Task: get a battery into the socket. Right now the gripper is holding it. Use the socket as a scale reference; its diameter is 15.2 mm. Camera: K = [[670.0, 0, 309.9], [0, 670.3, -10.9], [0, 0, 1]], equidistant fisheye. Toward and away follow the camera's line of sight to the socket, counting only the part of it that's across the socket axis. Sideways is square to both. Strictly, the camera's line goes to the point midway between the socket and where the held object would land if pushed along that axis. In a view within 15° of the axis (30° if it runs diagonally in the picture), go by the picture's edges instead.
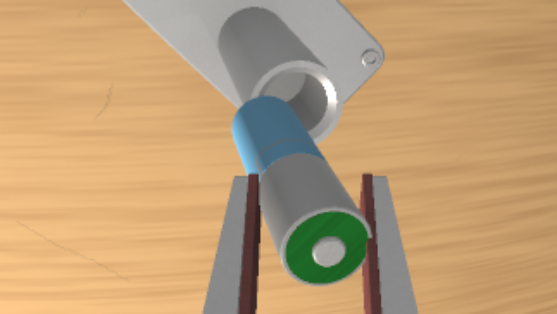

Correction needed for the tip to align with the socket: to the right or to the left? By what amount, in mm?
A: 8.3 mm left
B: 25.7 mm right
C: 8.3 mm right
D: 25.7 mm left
C

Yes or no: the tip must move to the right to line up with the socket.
Yes

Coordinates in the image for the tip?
(264, 126)

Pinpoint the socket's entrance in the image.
(296, 106)

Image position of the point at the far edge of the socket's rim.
(311, 133)

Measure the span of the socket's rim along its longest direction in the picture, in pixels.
68

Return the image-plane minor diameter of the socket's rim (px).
62

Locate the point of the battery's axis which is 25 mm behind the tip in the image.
(290, 177)

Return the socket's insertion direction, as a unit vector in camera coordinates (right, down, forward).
[-0.25, -0.18, 0.95]

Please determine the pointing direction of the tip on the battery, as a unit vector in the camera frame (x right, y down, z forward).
[-0.25, -0.18, 0.95]

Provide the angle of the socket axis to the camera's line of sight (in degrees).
24

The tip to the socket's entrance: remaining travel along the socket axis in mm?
3.6 mm

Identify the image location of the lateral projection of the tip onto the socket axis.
(300, 112)

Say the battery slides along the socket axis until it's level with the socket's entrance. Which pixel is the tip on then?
(261, 120)
